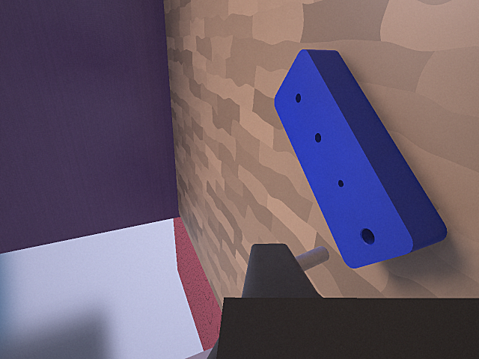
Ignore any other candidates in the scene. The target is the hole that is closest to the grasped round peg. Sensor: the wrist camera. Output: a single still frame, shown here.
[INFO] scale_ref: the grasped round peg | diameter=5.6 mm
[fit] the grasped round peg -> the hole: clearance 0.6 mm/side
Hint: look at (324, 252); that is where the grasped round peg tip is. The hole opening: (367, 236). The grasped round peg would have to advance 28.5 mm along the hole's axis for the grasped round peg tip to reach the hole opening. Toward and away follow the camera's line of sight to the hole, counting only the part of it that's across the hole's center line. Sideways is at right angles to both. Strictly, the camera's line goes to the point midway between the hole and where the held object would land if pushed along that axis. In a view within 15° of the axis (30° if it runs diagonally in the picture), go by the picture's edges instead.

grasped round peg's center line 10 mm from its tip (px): (304, 261)
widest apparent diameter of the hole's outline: 17 px
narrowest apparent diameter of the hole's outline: 11 px
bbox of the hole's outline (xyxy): [360, 229, 373, 244]
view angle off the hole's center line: 47°
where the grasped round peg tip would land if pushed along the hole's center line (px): (379, 235)
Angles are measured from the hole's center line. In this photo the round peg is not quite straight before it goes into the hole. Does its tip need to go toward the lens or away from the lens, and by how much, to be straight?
Toward the lens, 6°
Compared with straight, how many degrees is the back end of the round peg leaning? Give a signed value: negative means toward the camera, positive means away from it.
-6°
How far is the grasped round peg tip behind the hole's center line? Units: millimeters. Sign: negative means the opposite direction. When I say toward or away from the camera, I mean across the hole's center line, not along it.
-6.6
